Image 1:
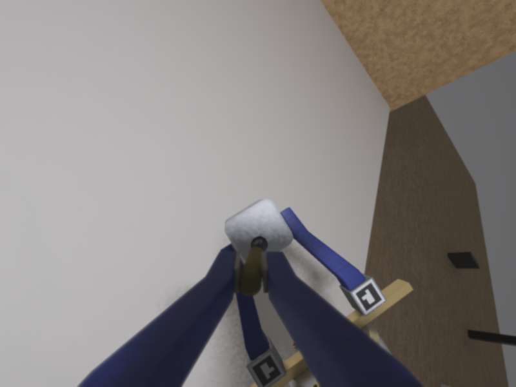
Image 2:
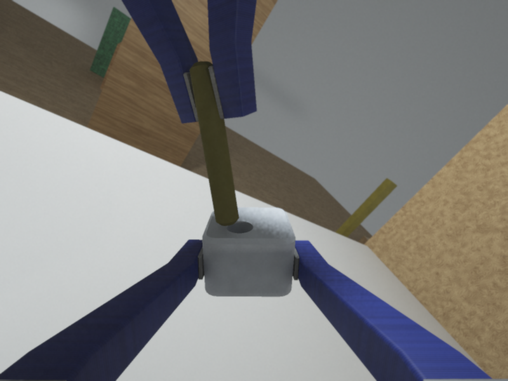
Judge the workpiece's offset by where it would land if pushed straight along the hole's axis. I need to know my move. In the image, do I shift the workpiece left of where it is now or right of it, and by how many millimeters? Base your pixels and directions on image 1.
Right of it, 2.2 mm

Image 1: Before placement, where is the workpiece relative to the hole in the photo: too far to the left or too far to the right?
It's too far to the left.

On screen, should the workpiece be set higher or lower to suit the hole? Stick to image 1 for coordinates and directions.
higher

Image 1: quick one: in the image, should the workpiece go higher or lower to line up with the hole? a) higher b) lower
a

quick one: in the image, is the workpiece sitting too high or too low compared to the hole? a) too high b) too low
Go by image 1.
b

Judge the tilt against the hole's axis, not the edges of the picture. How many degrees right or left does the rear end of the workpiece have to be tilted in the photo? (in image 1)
10° right.
